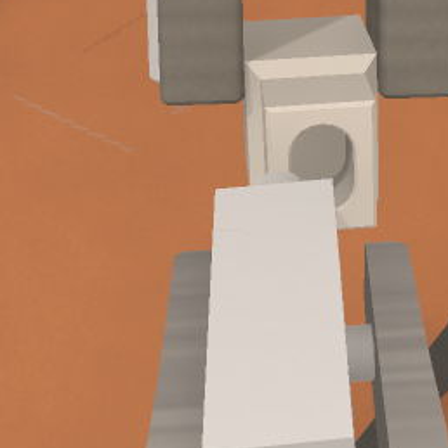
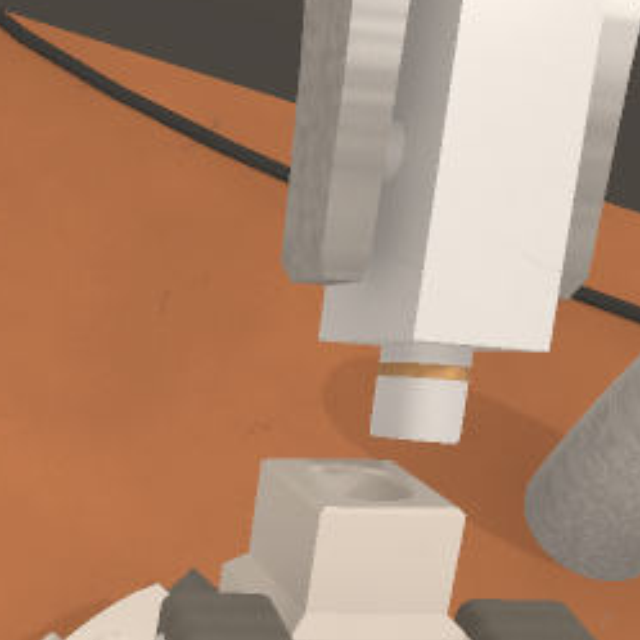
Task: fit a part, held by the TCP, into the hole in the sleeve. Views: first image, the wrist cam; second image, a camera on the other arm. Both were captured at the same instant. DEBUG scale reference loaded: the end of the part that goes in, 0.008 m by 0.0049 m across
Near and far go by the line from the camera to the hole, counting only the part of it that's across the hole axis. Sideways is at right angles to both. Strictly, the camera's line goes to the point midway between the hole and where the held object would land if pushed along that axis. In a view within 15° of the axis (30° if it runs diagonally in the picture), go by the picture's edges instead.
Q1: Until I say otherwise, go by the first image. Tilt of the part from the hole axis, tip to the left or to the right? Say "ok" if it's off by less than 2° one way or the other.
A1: Right
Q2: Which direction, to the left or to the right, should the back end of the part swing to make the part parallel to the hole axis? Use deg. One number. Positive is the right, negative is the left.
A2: 5.5
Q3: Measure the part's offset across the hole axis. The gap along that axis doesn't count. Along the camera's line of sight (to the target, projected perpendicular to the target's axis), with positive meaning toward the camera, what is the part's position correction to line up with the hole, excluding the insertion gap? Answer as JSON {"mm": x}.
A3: {"mm": 1.1}
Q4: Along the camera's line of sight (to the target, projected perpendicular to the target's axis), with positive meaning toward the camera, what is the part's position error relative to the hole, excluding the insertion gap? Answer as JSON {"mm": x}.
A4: {"mm": -1.1}
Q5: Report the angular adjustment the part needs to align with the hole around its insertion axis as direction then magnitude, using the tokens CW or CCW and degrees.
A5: CW 3.6
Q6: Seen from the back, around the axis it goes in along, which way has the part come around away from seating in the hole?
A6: Counterclockwise
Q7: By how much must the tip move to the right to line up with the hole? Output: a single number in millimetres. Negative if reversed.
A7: 4.5
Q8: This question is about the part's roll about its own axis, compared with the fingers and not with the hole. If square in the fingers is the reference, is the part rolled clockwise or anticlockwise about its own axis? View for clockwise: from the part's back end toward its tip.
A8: Anticlockwise
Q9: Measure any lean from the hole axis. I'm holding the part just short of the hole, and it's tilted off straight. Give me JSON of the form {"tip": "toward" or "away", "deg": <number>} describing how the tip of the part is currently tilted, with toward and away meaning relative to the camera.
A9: {"tip": "toward", "deg": 11.1}
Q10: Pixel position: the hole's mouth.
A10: (323, 170)
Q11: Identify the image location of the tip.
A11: (281, 203)
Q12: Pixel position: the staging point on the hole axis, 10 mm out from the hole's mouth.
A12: (334, 217)
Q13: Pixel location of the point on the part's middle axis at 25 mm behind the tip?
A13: (285, 404)
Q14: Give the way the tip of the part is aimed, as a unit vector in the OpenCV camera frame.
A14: [-0.10, -0.52, 0.85]
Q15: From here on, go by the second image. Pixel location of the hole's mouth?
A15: (359, 481)
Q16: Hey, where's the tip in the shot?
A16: (413, 439)
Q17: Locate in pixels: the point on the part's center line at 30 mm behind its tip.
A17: (475, 19)
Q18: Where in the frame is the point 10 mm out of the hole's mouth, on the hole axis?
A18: (380, 348)
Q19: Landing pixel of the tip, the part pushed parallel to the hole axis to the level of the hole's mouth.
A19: (406, 476)
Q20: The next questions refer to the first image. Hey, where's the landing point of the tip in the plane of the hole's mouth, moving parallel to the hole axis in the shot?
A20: (278, 190)
